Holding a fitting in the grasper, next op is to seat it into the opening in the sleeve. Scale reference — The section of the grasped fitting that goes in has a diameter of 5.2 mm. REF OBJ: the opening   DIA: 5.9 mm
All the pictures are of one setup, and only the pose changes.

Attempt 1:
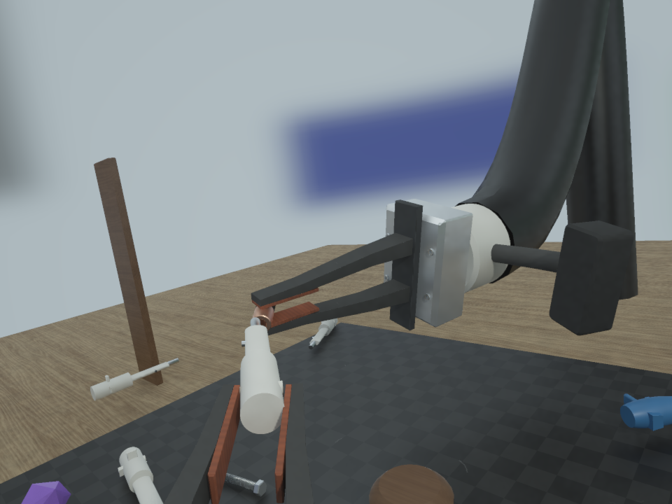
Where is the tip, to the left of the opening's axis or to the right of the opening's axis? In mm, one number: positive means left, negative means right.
3
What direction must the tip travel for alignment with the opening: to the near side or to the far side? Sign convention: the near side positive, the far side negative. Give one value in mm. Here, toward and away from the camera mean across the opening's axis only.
-4
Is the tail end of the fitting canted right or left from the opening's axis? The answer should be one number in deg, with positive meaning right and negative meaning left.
7.0
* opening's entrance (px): (261, 324)

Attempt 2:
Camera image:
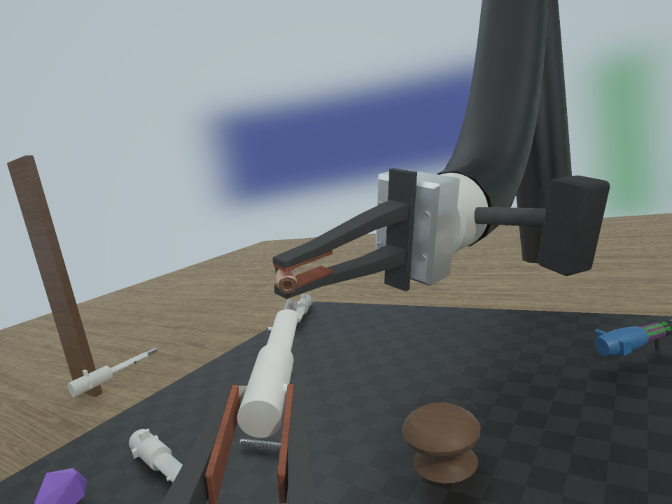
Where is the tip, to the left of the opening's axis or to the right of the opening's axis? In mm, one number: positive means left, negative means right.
0
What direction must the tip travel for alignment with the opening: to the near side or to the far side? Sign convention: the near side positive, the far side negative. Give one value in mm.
2
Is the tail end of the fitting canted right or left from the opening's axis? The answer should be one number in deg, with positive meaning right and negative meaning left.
-11.2
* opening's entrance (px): (287, 285)

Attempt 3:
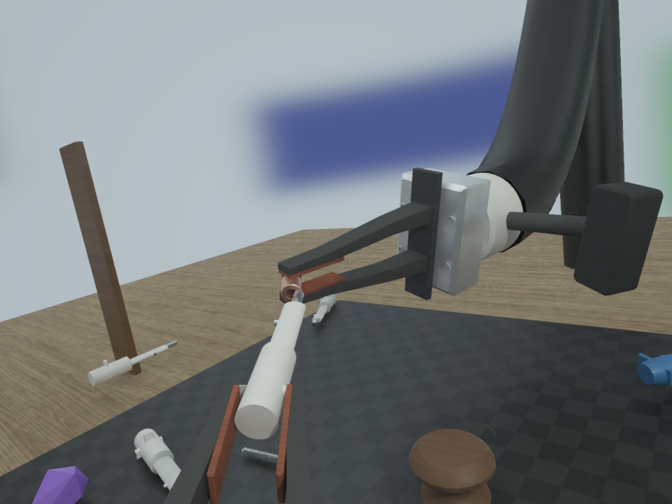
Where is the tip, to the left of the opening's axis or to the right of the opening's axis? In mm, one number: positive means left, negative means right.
-4
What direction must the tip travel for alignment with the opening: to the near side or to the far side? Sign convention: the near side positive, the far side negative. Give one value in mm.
-2
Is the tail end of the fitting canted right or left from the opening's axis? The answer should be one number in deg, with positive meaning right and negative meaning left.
-9.9
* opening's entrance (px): (291, 294)
